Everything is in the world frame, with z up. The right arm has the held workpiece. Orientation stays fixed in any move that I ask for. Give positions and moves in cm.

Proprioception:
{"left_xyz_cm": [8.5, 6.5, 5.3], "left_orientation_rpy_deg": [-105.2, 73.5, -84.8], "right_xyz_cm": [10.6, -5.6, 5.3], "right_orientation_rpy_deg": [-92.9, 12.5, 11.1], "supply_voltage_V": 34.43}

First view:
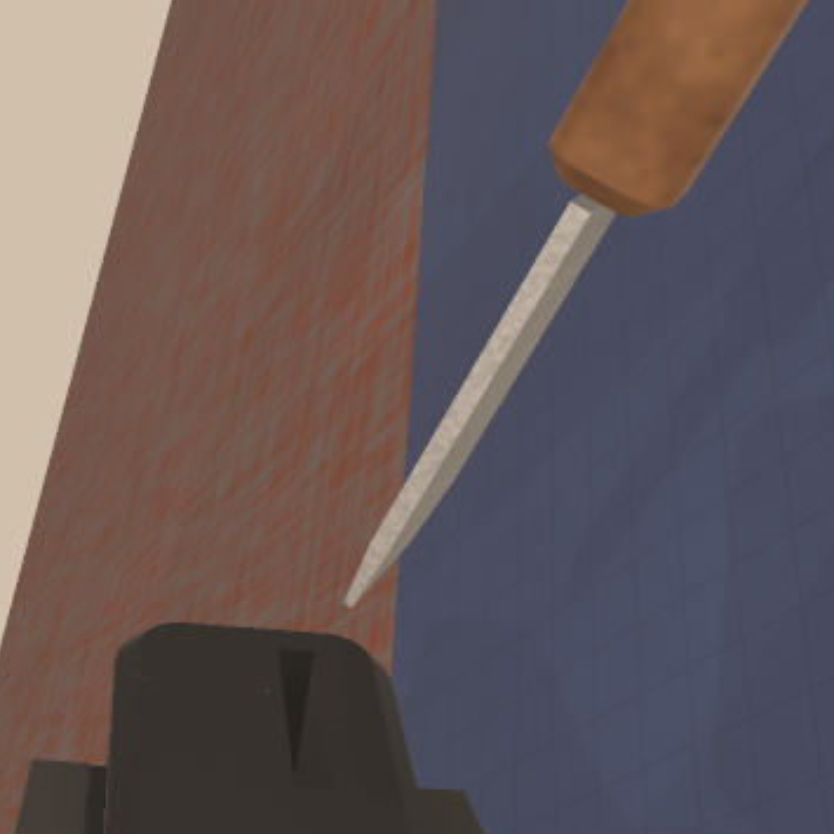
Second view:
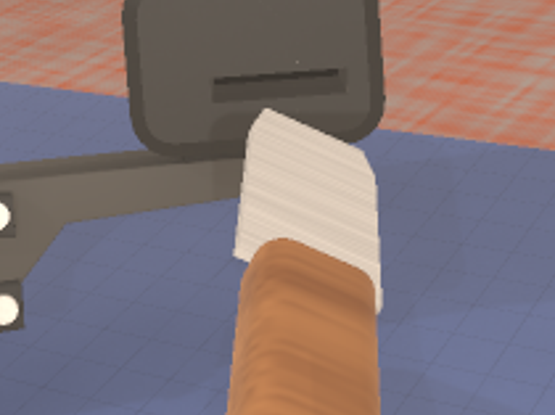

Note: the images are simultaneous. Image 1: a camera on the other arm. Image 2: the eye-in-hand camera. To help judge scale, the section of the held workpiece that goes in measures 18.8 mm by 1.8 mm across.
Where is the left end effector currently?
[8.5, 6.5, 5.3]
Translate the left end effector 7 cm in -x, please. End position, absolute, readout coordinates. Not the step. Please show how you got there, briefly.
Now at [8.5, 6.5, 5.3]
Move by [-7.0, 0.0, 0.0]
x: 8.5 - 7.0 = 1.5
y: 6.5 + 0.0 = 6.5
z: 5.3 + 0.0 = 5.3
Answer: [1.5, 6.5, 5.3]
